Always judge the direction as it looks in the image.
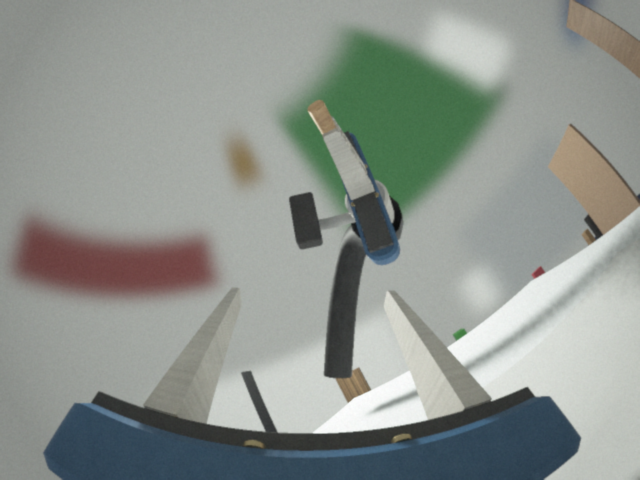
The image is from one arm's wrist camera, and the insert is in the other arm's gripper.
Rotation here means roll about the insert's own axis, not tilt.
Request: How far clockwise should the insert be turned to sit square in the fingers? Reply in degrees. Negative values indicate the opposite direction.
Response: 15

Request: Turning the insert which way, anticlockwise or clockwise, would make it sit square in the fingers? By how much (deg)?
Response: Clockwise, 15 degrees

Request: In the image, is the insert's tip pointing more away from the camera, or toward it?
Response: Toward
